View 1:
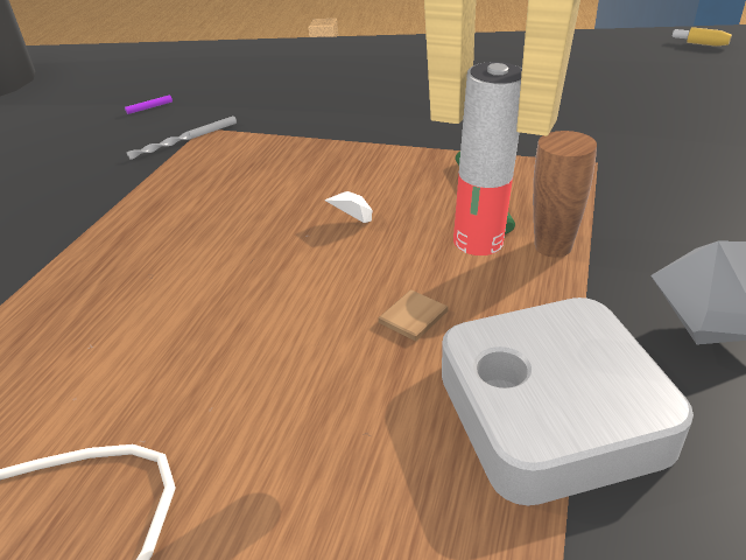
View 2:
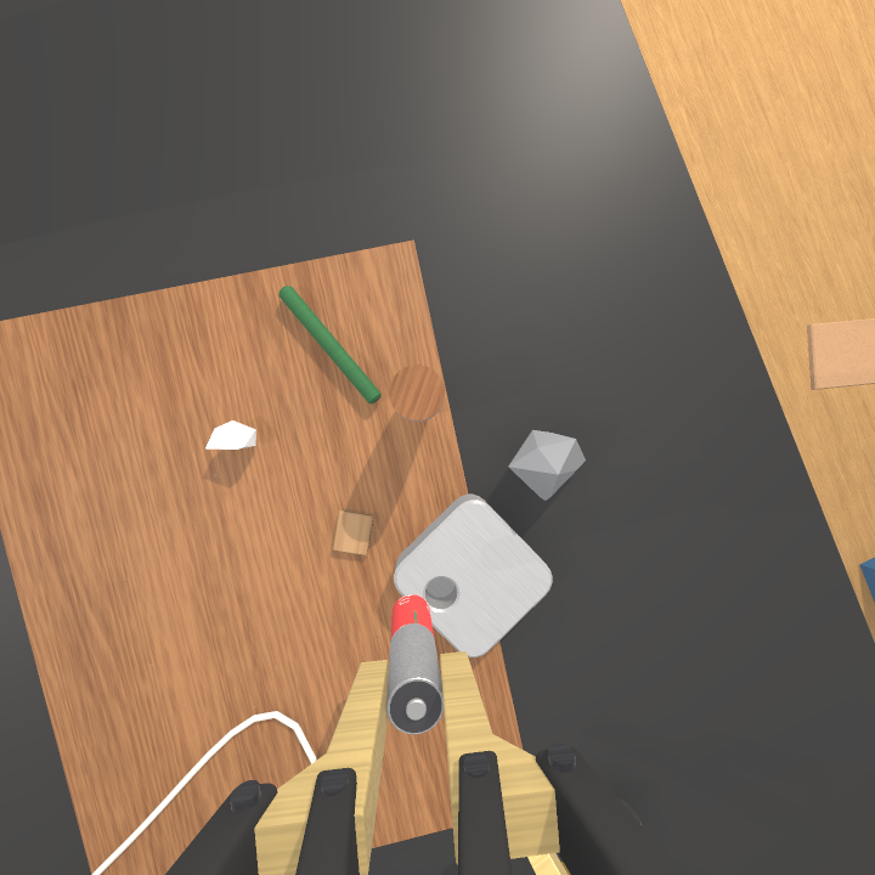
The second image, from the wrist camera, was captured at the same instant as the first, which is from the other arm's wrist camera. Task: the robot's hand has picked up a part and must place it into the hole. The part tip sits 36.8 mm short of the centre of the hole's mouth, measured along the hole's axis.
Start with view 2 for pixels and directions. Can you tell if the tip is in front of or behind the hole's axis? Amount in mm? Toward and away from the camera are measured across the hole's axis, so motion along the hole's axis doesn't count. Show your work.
View 2: tip at [410, 612], hole at [441, 594]
View 1: tip at [478, 241], hole at [502, 366]
Let g be the gap along the axis, d the offset away from view 2's camera, and s the offset to the right in view 2
s ≈ -12.9 mm
In view 2 it looks 5.0 mm out along the axis: 0.4 g + 0.91 d + 0.07 s = 5.0
In view 1 it looks 34.8 mm out along the axis: 0.7 g - 0.69 d - 0.19 s = 34.8
Solving: g = 36.7 mm, d = -9.6 mm
Answer: In front, 9.6 mm

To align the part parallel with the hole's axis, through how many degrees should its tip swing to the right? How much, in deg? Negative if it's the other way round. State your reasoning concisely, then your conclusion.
Tip at [410, 612]
50 mm back along its center line: [416, 707]
If it were straight, that would be at [405, 709]
The difference has a component of 11.0 px to the right
At about 4.07 px/mm, that's 11.0 / 4.07 = 2.7 mm
Its rear end leans asin(2.7 / 50) = 3° that way, so its tip points to the left
Answer: 3
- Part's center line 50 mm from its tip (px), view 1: [497, 71]
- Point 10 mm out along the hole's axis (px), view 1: [504, 342]
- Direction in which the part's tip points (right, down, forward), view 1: [0.01, 0.77, 0.63]
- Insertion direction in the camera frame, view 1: [0.06, 0.79, 0.61]
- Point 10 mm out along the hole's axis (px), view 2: [442, 603]
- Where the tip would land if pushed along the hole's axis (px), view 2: [413, 575]
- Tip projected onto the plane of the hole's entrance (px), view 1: [473, 335]
